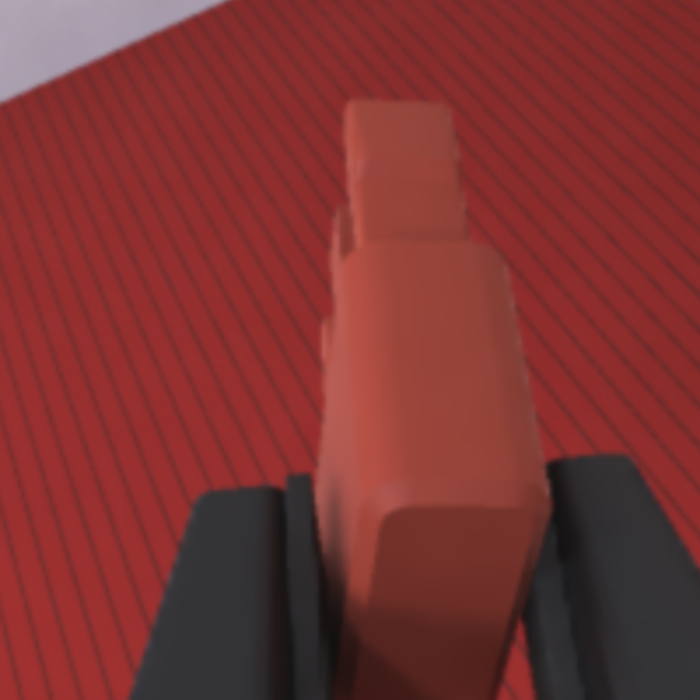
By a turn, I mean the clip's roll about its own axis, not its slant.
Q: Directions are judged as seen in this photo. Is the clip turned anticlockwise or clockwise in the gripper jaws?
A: Clockwise
